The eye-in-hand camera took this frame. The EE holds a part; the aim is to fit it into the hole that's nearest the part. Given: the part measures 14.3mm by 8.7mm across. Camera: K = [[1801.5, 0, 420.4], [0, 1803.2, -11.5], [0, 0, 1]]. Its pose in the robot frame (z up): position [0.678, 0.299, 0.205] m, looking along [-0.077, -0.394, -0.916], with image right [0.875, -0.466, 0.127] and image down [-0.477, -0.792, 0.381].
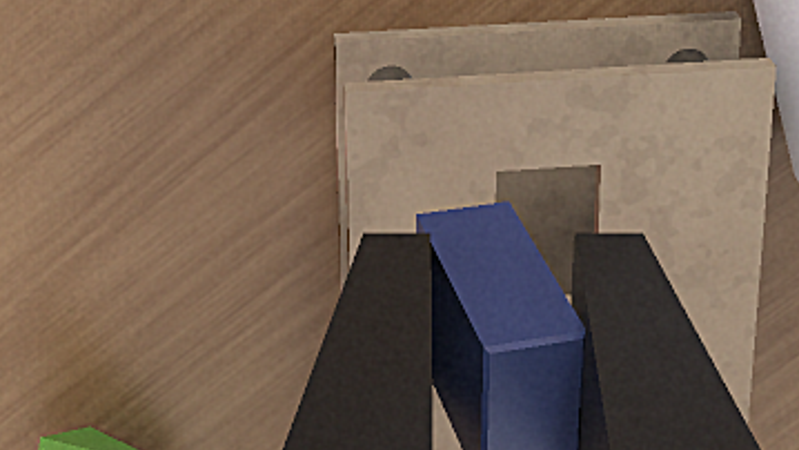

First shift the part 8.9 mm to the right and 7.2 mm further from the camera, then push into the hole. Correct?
No. Swing the part's back end 7° to the left and 5° nearer to the camera, pivoting on its leading end. Then make that move, and push it straight in.
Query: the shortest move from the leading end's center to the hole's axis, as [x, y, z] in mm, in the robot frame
[7.3, -8.8, 0.0]
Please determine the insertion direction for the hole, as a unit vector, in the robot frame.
[0.00, 0.00, -1.00]
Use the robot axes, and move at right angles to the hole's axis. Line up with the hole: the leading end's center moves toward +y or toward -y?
-y
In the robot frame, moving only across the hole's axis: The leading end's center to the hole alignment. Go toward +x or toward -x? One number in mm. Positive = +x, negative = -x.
7.3
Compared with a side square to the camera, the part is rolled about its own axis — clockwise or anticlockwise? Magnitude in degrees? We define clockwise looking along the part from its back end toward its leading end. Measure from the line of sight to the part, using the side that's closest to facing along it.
clockwise, 24°
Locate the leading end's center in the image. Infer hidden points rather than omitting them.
(460, 271)
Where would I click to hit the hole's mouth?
(546, 239)
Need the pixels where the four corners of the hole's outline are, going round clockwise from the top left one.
(496, 171), (601, 164), (595, 304), (494, 312)
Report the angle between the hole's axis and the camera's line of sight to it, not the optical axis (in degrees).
32°
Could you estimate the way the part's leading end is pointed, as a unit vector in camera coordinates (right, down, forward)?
[-0.26, -0.41, 0.87]
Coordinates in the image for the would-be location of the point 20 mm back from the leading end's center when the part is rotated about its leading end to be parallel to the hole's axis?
(496, 399)
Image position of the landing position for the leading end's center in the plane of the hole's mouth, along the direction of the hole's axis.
(442, 208)
